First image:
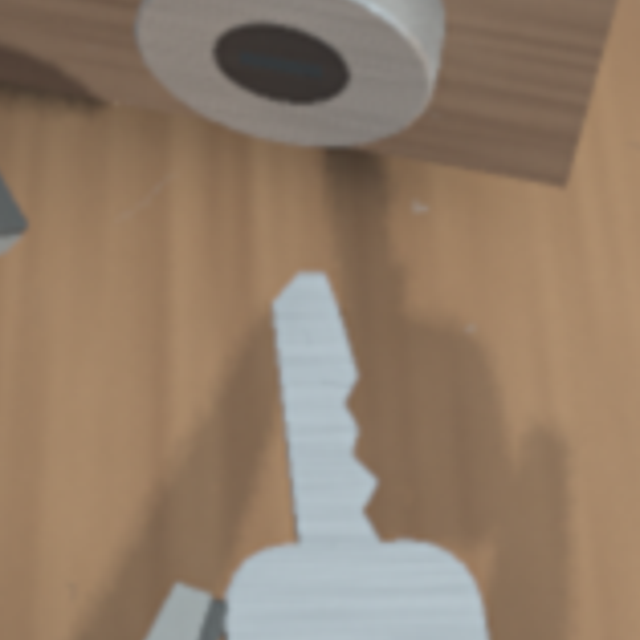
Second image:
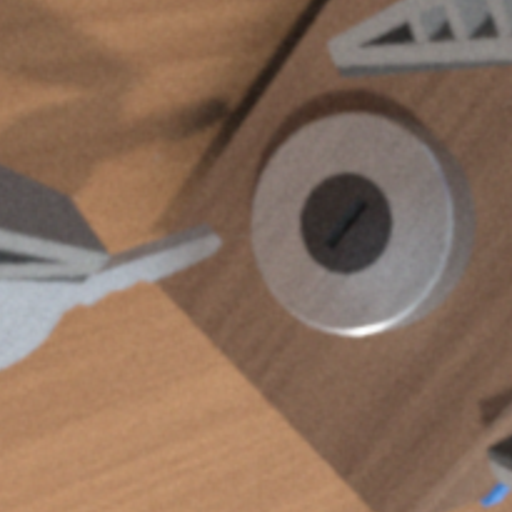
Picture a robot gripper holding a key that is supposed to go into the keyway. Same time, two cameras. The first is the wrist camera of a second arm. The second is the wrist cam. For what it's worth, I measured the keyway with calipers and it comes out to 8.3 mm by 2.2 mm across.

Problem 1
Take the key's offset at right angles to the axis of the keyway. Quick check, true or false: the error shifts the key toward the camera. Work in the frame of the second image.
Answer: False
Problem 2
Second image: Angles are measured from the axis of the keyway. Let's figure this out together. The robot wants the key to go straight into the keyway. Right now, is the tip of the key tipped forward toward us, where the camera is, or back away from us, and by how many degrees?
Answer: Forward toward us, 12 degrees.
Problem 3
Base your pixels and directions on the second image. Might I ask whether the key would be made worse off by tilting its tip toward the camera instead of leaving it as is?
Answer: Yes
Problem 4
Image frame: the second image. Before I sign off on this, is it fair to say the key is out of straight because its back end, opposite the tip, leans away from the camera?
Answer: Yes
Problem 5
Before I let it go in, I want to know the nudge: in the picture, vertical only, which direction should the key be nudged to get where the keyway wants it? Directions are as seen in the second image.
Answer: Up
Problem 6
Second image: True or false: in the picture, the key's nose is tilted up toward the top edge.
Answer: True
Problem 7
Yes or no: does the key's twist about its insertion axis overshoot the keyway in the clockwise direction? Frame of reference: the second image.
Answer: Yes
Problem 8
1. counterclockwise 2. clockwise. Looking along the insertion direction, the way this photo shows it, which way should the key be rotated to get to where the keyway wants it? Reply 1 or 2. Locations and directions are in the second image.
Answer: 1
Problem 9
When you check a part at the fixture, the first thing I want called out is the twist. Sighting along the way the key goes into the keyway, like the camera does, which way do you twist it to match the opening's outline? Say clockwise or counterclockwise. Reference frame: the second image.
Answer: counterclockwise
